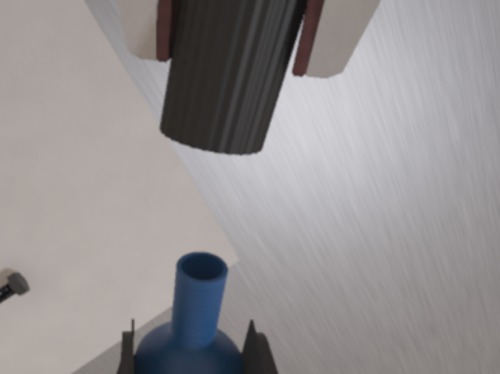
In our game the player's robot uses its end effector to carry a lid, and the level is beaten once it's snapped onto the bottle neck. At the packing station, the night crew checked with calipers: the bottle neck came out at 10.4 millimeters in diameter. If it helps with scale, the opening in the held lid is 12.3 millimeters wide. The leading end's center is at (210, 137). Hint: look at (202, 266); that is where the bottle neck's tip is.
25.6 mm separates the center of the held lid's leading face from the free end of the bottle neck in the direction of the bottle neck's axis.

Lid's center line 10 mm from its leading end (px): (227, 66)
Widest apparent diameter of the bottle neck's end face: 53 px
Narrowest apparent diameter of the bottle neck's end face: 32 px
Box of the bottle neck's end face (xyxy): [176, 250, 228, 283]
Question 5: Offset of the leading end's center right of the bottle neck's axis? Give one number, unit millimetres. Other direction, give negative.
-1.5
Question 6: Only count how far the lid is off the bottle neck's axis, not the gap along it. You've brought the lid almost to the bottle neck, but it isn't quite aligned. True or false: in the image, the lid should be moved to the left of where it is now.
False
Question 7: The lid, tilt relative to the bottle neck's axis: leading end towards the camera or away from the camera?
Towards
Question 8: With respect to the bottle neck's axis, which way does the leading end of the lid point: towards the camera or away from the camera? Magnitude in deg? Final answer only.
9 degrees towards
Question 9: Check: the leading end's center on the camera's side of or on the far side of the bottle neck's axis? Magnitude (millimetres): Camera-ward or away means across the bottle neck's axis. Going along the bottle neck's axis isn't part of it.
0.2 mm to the far side
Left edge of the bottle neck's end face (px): (176, 263)
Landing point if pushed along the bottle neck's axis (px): (194, 264)
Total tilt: 11 degrees
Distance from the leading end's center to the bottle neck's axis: 1.5 mm
